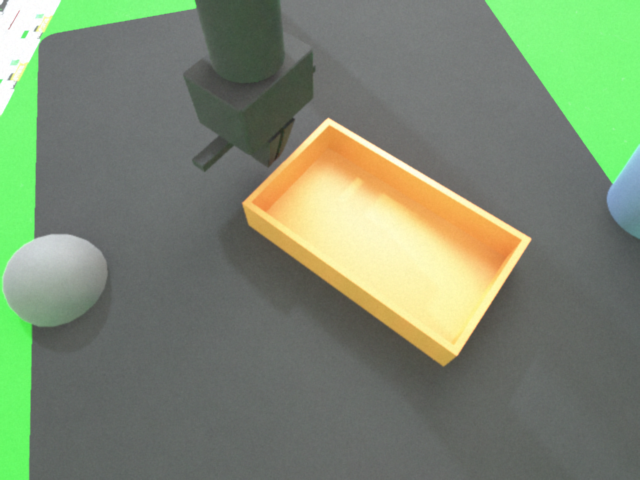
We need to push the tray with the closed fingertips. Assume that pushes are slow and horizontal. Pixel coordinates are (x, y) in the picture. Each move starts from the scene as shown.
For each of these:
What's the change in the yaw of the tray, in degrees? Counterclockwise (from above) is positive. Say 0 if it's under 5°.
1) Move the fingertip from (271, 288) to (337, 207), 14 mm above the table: -24
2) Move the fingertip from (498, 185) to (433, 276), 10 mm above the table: -29
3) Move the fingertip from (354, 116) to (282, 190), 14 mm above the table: 33
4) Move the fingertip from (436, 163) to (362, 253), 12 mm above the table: 0
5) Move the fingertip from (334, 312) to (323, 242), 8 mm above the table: -15
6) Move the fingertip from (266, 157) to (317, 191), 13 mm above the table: 0
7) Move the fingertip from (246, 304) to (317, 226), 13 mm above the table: -14
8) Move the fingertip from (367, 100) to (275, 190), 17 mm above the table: 35
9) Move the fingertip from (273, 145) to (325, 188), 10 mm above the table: 0
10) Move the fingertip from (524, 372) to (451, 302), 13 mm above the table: 0
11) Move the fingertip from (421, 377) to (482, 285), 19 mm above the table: 28
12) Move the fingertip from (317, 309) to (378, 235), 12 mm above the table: 0
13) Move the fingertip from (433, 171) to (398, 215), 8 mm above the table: 0
